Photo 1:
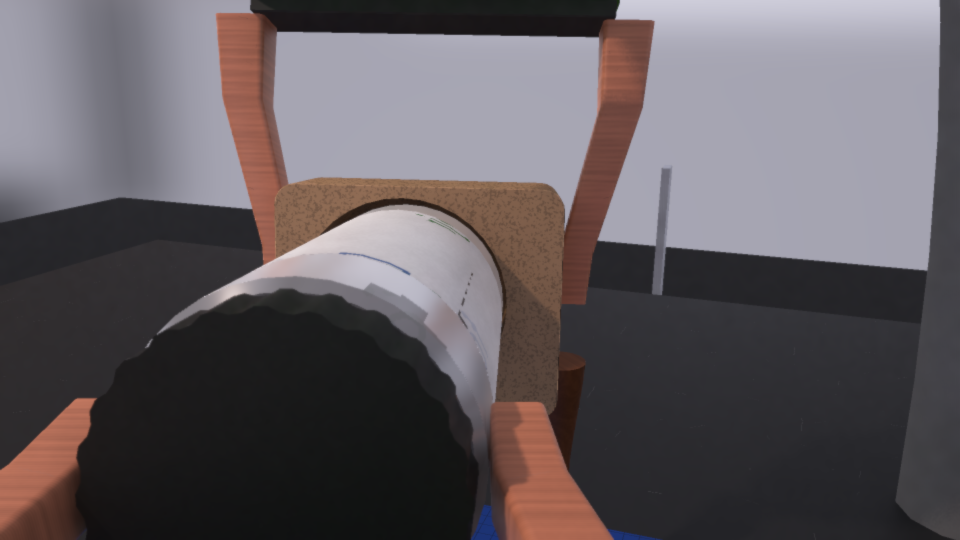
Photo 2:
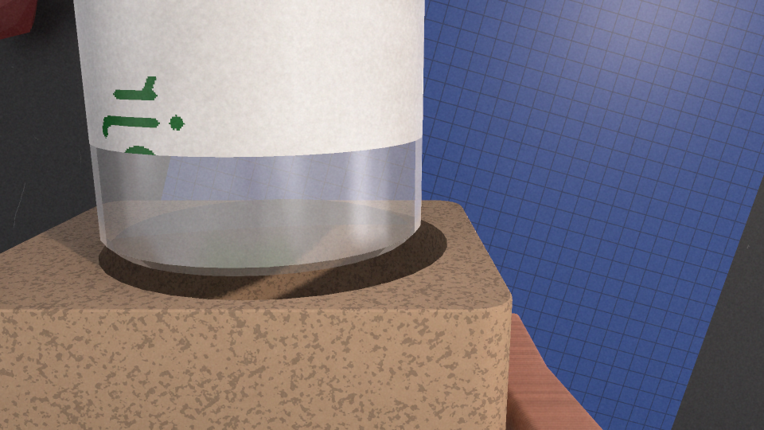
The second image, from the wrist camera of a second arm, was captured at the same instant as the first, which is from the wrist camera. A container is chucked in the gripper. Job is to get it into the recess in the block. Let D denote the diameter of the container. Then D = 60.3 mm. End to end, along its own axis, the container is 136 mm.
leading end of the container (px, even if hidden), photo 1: (406, 299)
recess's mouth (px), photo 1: (401, 303)
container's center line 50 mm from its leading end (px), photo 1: (379, 342)
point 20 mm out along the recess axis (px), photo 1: (391, 318)
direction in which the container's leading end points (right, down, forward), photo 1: [0.05, -0.17, 0.98]
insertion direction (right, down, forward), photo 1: [0.05, -0.17, 0.98]
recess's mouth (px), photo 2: (280, 238)
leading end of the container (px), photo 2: (267, 229)
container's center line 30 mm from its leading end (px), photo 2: (260, 72)
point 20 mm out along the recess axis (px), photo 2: (276, 139)
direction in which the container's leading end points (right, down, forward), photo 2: [0.00, 0.97, 0.24]
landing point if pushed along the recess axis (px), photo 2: (268, 241)
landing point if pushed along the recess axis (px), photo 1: (408, 298)

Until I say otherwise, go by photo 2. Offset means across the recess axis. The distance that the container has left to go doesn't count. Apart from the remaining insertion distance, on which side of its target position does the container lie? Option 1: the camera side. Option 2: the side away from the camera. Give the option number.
1

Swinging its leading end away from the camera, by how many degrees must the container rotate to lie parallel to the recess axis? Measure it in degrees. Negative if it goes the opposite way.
0

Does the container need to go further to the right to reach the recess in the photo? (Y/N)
Y

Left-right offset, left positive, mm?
2.4 mm

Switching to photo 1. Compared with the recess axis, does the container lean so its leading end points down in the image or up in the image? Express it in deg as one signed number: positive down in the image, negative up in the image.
0
